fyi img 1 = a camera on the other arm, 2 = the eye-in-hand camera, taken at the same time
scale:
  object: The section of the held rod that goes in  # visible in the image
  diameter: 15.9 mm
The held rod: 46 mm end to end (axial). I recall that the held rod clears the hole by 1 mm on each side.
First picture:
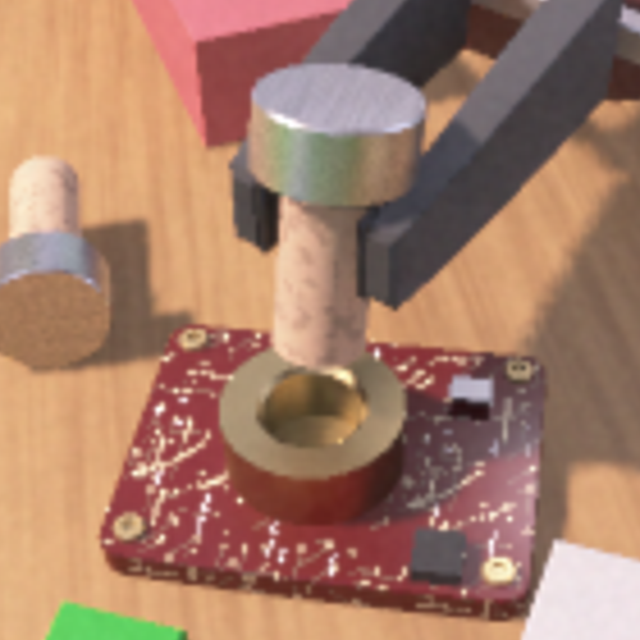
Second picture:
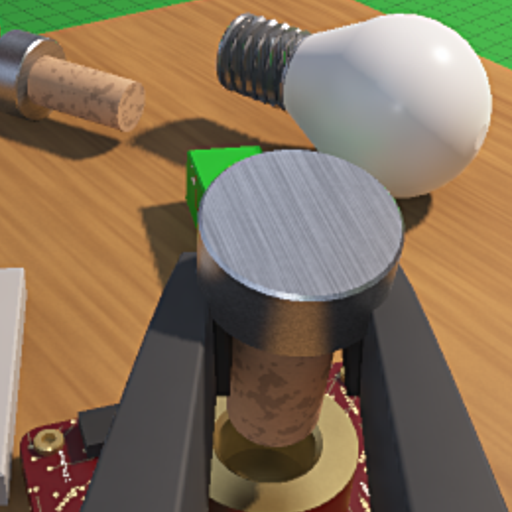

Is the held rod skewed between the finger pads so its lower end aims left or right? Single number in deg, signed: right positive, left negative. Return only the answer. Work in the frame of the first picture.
5
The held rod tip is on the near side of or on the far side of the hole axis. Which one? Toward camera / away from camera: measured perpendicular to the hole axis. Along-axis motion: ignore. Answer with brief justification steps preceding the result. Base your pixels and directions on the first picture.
The first picture: lower end at (318, 342), hole at (311, 405)
The second picture: lower end at (273, 404), hole at (267, 438)
Let g be the gap along the axis, d the offset away from the first picture's camera, and s the offset to the right in the first picture
s ≈ 2.0 mm
In the first picture it looks 10.7 mm out along the axis: 0.68 g + 0.74 d = 10.7
In the second picture it looks 5.7 mm out along the axis: 0.68 g - 0.57 d - 0.47 s = 5.7
Solving: g = 12.4 mm, d = 3.1 mm
Answer: Far side
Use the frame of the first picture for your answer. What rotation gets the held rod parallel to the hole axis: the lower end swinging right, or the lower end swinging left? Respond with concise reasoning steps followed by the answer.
Lower end at (318, 342)
30 mm back along its center line: (332, 185)
If it were straight, that would be at (310, 204)
The difference has a component of 23.1 px right
At about 6.35 px/mm, that's 23.1 / 6.35 = 3.6 mm
Its top leans asin(3.6 / 30) = 7° that way, so its lower end points left
Answer: Right
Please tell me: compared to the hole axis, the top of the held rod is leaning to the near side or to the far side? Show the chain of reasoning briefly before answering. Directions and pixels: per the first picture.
If it were straight, the held rod would be seen about 45° from end-on
It's seen about 56° from end-on
Its top leans 56 - 45 = 11° to the far side, so its lower end points to the near side
Answer: Far side
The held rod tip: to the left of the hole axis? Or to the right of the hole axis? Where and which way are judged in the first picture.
Right
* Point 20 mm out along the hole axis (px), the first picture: (305, 323)
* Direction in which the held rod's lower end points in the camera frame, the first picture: [-0.11, 0.85, 0.51]
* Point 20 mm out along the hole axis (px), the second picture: (276, 356)
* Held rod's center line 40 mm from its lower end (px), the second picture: (298, 245)
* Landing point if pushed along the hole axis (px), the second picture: (268, 454)
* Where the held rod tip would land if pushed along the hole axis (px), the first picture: (322, 391)
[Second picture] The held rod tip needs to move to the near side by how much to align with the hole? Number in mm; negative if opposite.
-3.7
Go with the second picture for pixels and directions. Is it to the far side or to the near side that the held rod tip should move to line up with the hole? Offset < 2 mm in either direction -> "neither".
Far side
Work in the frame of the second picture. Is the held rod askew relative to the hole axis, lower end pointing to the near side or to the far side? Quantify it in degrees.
Far side, 12°
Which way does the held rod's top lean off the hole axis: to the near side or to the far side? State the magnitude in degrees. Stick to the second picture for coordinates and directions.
Near side, 12°
